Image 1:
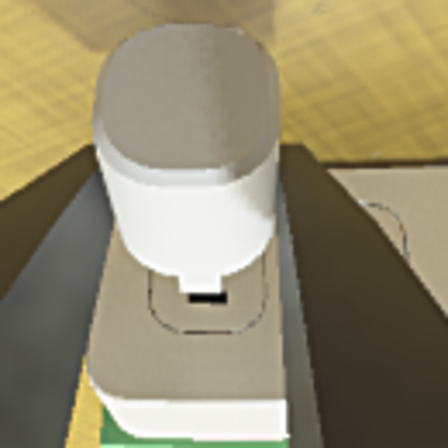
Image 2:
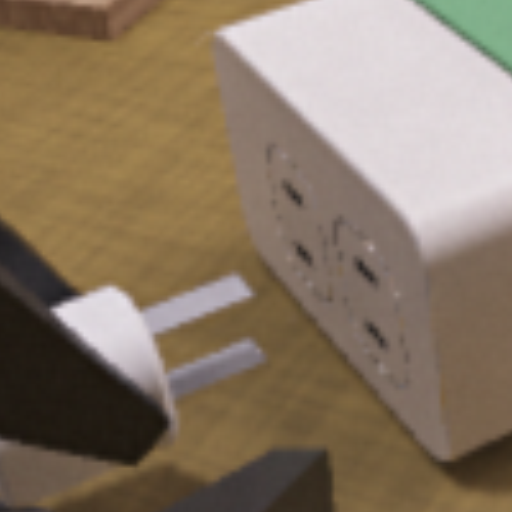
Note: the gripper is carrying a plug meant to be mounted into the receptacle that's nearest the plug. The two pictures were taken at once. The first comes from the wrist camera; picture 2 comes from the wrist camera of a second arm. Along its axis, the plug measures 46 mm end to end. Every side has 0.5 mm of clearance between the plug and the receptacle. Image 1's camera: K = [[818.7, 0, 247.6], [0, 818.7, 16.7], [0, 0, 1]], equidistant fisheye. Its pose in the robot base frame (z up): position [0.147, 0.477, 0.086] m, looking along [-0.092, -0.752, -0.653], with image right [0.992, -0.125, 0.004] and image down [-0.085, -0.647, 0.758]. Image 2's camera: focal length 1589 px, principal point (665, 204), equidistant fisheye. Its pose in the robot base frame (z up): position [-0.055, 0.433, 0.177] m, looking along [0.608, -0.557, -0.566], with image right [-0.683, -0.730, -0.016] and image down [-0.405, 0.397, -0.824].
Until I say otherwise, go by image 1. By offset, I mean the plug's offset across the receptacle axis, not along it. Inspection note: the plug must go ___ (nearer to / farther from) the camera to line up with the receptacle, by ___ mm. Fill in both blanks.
Farther from, 6 mm
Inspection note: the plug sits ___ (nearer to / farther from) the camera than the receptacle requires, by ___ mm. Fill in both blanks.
Nearer to, 6 mm
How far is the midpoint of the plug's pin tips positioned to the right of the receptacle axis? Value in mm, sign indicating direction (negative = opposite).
-1
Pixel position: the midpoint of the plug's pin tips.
(202, 252)
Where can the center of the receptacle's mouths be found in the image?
(208, 266)
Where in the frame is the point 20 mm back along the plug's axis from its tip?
(196, 196)
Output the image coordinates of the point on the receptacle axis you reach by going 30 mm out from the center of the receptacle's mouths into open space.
(199, 192)
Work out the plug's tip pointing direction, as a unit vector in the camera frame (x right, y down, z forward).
[0.00, 0.65, 0.76]
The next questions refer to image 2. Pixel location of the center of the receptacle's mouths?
(371, 304)
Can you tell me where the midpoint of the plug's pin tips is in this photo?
(253, 320)
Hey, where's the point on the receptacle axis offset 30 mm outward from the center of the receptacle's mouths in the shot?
(200, 375)
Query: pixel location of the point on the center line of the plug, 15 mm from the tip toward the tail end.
(164, 356)
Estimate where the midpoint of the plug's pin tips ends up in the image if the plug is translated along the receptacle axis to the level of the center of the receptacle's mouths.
(366, 274)
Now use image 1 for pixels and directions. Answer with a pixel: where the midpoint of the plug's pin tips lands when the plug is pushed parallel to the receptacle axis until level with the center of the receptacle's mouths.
(207, 295)
